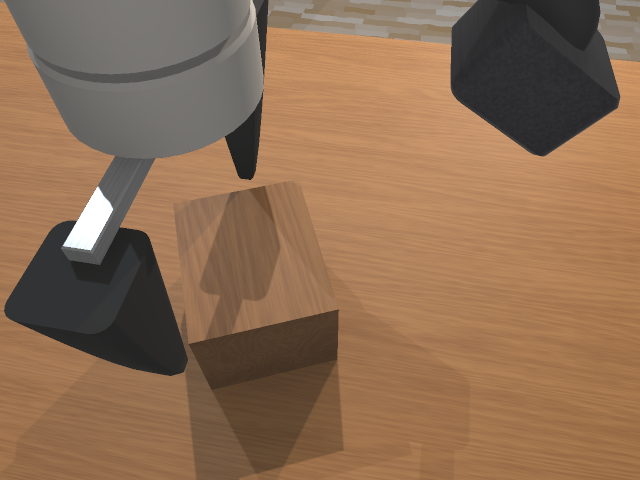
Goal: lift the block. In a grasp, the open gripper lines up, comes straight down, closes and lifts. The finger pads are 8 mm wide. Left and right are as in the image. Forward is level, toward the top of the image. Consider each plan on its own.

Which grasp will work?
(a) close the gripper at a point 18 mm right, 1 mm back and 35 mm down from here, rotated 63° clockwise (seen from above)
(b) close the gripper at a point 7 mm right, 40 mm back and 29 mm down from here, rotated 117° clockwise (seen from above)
(a)
